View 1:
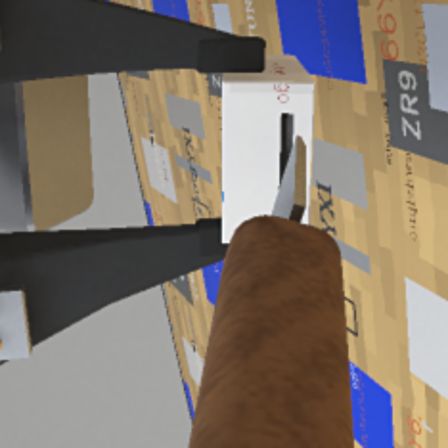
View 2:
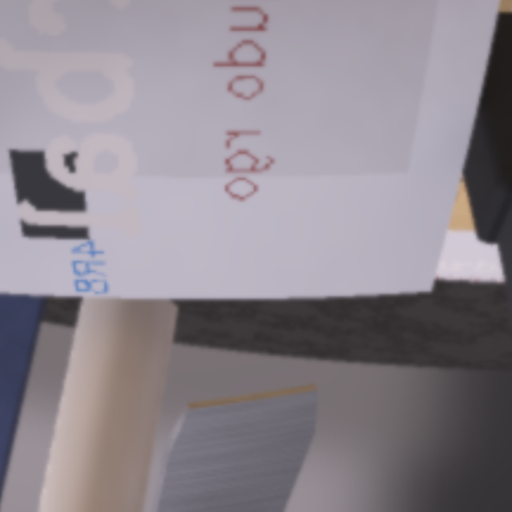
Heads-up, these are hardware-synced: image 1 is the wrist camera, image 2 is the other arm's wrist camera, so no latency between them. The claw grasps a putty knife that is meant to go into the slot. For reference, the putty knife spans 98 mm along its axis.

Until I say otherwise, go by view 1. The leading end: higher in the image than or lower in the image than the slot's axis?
Higher

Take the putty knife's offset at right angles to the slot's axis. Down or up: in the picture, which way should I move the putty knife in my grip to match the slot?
down

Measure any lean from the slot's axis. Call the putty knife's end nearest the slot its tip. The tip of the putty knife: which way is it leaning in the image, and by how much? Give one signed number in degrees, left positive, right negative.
-5.3°

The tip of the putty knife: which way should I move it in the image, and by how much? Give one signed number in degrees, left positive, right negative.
5.3°

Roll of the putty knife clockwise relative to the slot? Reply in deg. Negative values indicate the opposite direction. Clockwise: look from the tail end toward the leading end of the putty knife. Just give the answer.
14.5

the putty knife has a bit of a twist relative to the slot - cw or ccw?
cw

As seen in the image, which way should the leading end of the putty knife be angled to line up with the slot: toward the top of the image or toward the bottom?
bottom

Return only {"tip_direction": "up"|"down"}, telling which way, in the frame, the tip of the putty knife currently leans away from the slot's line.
{"tip_direction": "up"}
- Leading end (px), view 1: (286, 173)
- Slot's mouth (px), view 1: (286, 154)
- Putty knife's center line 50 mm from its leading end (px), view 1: (276, 339)
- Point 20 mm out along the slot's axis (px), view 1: (294, 180)
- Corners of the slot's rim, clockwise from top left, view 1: (281, 113), (294, 113), (291, 195), (278, 195)
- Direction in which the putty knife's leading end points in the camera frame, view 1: [0.06, -0.62, 0.78]
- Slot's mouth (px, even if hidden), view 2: (218, 178)
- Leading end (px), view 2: (253, 397)
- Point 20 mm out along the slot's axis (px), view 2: (213, 320)
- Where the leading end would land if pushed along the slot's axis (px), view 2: (271, 197)
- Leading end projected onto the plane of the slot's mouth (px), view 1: (275, 134)
